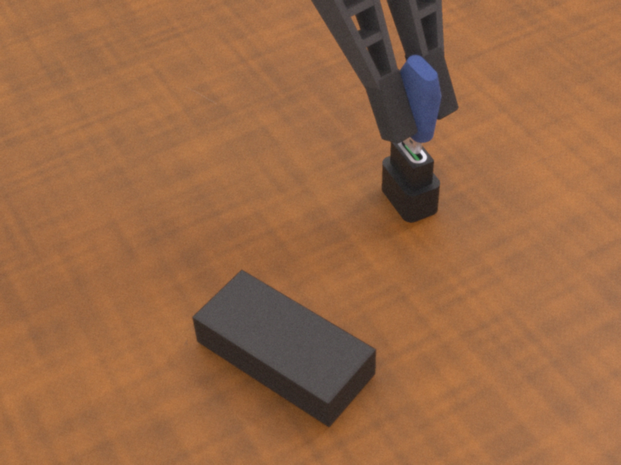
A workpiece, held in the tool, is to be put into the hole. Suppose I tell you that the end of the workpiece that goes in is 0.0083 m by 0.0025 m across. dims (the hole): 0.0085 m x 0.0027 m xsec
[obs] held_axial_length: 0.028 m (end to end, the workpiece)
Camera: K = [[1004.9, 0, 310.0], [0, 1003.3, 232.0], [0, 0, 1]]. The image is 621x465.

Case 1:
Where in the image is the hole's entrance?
(412, 150)
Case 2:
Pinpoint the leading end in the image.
(409, 143)
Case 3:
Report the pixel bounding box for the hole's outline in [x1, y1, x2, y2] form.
[401, 139, 423, 160]
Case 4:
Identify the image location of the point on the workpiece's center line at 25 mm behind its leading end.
(421, 75)
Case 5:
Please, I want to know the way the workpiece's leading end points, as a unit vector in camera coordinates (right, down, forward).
[-0.03, 0.57, 0.82]
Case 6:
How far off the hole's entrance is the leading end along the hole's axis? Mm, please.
1.2 mm
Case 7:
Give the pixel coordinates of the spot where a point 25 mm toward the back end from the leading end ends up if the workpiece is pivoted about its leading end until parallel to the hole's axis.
(413, 66)
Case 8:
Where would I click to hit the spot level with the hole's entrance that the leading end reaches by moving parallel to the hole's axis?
(409, 146)
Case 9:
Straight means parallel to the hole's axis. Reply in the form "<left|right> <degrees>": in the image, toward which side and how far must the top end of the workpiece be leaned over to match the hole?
left 4
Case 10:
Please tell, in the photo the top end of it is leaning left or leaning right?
right
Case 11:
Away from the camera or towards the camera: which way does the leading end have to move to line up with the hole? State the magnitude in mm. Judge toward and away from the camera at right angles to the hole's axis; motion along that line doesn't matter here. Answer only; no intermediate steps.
Towards, 1.2 mm
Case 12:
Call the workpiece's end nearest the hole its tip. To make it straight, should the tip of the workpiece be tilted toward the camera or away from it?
The tip should be tilted 7° toward the camera.
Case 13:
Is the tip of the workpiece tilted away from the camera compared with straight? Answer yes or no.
yes
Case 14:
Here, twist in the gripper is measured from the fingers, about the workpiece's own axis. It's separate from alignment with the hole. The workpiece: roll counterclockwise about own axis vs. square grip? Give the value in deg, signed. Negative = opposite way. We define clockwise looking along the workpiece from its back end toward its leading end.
-3
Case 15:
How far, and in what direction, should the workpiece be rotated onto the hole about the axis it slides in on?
8 degrees clockwise
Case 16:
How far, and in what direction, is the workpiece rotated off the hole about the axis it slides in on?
8 degrees counterclockwise
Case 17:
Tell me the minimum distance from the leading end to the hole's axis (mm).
1.5 mm
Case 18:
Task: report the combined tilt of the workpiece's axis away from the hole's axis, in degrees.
8°
